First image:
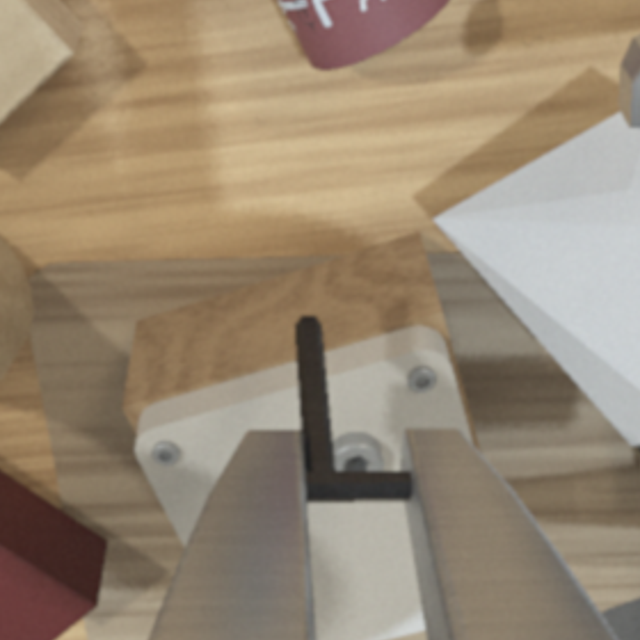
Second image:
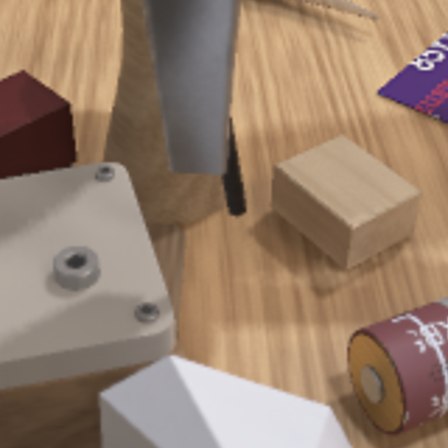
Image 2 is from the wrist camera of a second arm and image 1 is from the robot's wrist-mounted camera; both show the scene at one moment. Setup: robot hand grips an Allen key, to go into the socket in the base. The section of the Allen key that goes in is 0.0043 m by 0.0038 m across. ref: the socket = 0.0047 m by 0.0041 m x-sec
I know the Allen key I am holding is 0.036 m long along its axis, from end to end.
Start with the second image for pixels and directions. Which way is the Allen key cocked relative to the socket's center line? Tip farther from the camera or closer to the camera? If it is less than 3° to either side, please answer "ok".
ok
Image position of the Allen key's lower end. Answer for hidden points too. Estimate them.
(238, 211)
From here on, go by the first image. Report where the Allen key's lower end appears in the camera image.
(308, 324)
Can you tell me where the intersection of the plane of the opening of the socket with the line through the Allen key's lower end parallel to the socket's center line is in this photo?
(306, 300)
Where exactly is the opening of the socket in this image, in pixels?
(356, 467)
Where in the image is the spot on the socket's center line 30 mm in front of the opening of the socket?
(371, 584)
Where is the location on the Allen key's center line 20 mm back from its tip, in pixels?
(315, 414)
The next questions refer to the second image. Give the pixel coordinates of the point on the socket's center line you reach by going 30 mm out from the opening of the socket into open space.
(61, 145)
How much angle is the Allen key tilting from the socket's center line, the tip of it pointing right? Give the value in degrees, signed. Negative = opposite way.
9
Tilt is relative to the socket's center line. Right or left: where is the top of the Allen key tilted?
left
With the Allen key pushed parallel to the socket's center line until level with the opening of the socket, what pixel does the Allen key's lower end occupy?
(237, 237)
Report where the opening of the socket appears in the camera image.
(75, 260)
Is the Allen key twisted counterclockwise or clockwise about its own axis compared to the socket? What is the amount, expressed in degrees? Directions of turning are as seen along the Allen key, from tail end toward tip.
Can't tell exactly from this view: somewhere between 29° clockwise and 0°. I'd look again from closer, or from another side.
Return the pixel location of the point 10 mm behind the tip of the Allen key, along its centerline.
(231, 173)
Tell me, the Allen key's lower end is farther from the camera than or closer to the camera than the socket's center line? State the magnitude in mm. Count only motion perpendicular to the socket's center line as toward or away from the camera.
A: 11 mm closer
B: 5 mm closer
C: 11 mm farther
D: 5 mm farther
D
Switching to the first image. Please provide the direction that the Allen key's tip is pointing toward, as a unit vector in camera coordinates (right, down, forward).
[-0.04, -0.73, 0.68]
